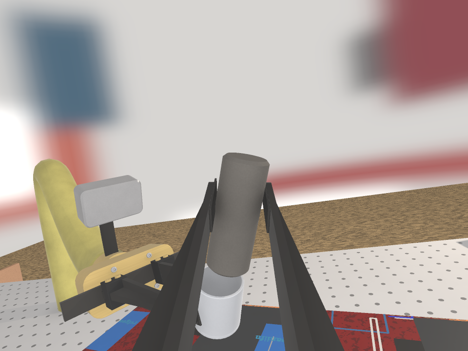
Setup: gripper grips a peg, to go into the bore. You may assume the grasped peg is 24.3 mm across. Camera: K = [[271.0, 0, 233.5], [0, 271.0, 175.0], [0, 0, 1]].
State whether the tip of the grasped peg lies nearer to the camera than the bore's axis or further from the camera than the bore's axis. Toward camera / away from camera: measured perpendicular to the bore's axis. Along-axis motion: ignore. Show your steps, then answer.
Tip at x=227, y=265, bore at x=219, y=279
Gap along the axis ≈ 7.9 mm
Pushed straight in, it lands at x=226, y=277
Its miss has a component of 2.6 px further from the camera
Scale that way ≈ 1.23 px/mm
Offset = 2.6 / 1.23 = 2.1 mm
Answer: further

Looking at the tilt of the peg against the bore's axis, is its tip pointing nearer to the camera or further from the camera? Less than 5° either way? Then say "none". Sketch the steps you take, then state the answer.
Tip at x=227, y=265
50 mm back along its center line: x=242, y=180
If it were straight, that would be at x=234, y=183
The difference has a component of 4.2 px further from the camera
At about 0.71 px/mm, that's 4.2 / 0.71 = 5.9 mm
Its back end leans asin(5.9 / 50) = 7° that way, so its tip points nearer to the camera
Answer: nearer

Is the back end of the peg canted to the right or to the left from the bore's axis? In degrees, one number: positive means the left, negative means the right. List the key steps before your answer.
Tip at x=227, y=265
50 mm back along its center line: x=242, y=180
If it were straight, that would be at x=234, y=183
The difference has a component of 8.7 px to the right
At about 1.97 px/mm, that's 8.7 / 1.97 = 4.4 mm
Its back end leans asin(4.4 / 50) = 5° that way, so its tip points to the left
Answer: -5
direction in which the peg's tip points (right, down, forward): [-0.16, 0.96, 0.23]
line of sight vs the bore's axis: 49°
